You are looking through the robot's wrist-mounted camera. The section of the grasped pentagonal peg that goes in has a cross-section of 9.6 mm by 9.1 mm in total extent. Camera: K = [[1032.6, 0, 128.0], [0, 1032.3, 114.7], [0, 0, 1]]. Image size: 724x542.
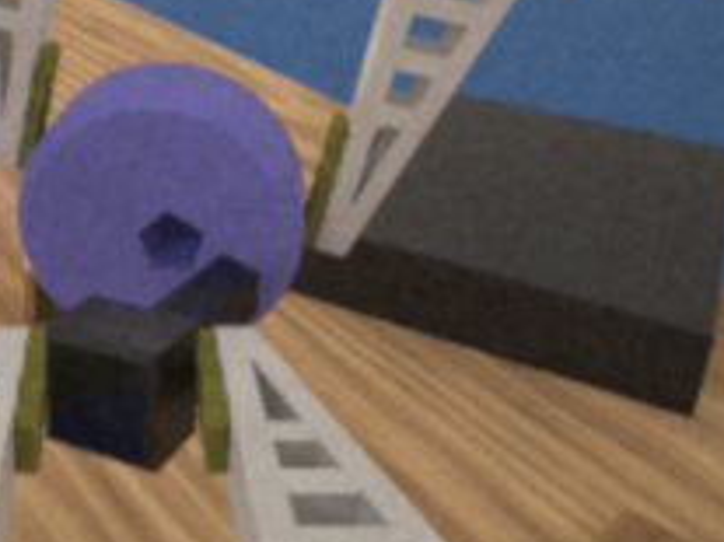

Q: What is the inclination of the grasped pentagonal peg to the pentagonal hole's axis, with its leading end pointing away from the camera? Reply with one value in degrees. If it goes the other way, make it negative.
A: 3
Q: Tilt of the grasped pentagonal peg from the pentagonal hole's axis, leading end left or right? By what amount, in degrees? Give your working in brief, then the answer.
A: Leading end at [232, 287]
30 mm back along its center line: [129, 374]
If it were straight, that would be at [210, 415]
The difference has a component of 89.1 px left
At about 8.85 px/mm, that's 89.1 / 8.85 = 10.1 mm
Its rear end leans asin(10.1 / 30) = 20° that way, so its leading end points right
Final answer: 20 deg right
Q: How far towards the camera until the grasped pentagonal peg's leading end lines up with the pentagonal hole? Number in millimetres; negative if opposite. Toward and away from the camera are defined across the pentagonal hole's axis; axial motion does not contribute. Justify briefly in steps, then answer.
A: Leading end at [232, 287], pentagonal hole at [171, 244]
Gap along the axis ≈ 7.5 mm
Pushed straight in, it lands at [236, 262]
Its miss has a component of 2.4 px farther from the camera
Scale that way ≈ 6.09 px/mm
Offset = 2.4 / 6.09 = 0.4 mm
Final answer: 0.4
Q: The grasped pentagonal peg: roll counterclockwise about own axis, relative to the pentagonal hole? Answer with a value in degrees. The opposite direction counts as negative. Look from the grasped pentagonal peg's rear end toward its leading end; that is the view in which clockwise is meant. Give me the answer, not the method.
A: 13
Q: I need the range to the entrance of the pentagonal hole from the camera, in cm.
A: 15.3 cm
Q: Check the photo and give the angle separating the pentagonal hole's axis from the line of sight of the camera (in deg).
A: 27
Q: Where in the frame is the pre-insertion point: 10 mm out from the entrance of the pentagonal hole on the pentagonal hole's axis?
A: [161, 276]
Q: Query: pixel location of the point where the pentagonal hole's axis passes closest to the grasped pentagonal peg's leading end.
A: [163, 267]
